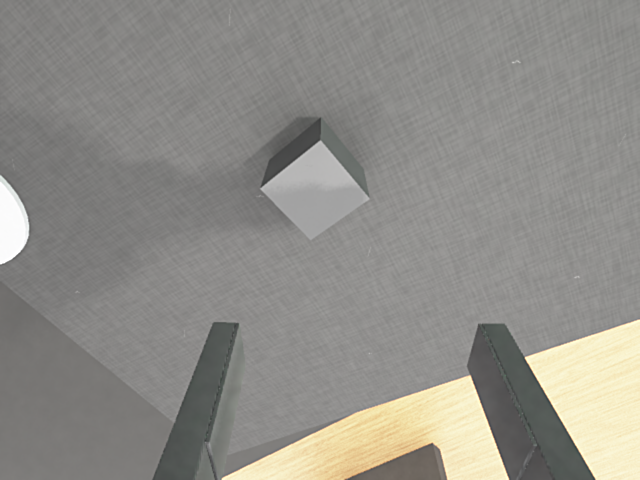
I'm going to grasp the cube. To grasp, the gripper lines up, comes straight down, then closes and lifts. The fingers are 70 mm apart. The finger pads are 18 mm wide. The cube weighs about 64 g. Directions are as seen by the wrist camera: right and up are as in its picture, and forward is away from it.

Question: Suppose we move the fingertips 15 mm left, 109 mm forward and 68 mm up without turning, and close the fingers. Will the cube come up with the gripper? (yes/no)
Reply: yes

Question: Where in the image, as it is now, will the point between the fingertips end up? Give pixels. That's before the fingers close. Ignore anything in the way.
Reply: (313, 176)

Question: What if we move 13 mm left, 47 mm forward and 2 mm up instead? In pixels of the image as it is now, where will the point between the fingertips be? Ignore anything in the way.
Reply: (316, 310)

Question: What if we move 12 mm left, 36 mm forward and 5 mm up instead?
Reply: (318, 307)

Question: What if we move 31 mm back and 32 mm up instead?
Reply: (369, 239)

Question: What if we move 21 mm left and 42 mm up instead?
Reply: (287, 208)
